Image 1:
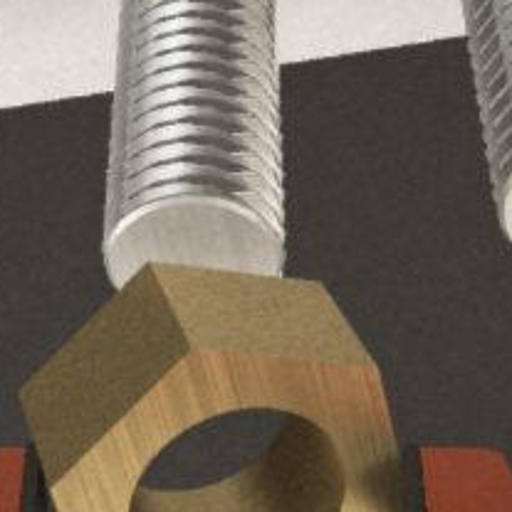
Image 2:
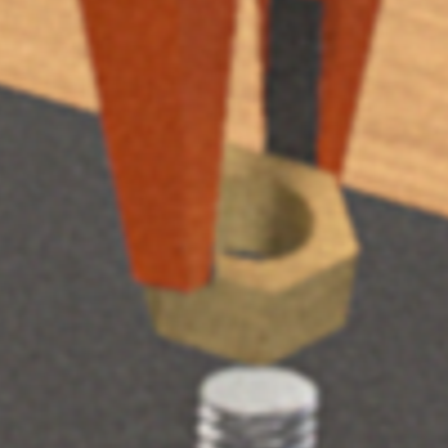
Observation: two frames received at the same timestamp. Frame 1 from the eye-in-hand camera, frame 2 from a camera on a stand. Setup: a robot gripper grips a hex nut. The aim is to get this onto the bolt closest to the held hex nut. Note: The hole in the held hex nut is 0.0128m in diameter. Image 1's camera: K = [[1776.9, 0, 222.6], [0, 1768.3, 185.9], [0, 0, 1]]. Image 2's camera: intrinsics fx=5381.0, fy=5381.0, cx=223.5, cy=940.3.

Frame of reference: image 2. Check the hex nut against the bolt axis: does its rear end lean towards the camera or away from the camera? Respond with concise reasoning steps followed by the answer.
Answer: If it were straight, the hex nut would be seen about 69° from end-on
It's seen about 48° from end-on
Its rear end leans 69 - 48 = 21° towards the camera, so its leading end points away from the camera
So: Towards

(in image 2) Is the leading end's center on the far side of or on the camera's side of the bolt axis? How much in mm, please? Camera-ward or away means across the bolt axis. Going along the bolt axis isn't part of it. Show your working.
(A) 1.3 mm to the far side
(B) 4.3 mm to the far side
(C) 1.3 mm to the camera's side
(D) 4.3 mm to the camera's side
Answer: Image 2: leading end at [238, 293], bolt at [258, 388]
Image 1: leading end at [191, 405], bolt at [193, 264]
Let g be the gap along the axis, d the offset away from image 2's camera, and s the offset to the right in image 2
s ≈ -2.3 mm
In image 2 it looks 9.4 mm out along the axis: 0.93 g + 0.37 d = 9.4
In image 1 it looks 0.0 mm across the axis (right is positive): -0.88 d - 0.48 s = 0.0
Solving: g = 9.6 mm, d = 1.3 mm
So: A

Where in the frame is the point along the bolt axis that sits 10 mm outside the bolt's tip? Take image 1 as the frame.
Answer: [191, 381]

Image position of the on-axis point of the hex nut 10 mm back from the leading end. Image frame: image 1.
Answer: [237, 501]

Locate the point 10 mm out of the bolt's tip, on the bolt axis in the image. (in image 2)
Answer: [261, 295]

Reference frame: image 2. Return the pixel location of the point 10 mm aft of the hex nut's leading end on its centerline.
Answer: [251, 218]

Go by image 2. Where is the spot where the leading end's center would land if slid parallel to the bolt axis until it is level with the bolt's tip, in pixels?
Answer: [236, 383]

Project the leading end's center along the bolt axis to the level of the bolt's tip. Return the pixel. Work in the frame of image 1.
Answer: [193, 292]

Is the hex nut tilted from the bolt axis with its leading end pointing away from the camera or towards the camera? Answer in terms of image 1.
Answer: Away

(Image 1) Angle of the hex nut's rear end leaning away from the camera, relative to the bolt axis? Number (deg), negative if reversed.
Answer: -16
